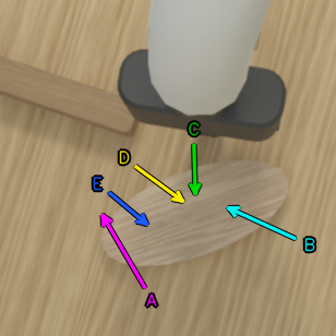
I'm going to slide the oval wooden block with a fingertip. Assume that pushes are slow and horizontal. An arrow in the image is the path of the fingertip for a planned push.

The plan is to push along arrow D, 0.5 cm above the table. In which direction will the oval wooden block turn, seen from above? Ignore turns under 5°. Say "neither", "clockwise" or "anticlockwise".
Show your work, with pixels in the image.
The push goes from (135, 166) to (182, 200).
In the image, it goes mostly right.
The center of mass is at (195, 213).
The push's line passes through the center of mass.
Pushing right, through the center of mass, slides it with almost no turn.
Answer: neither
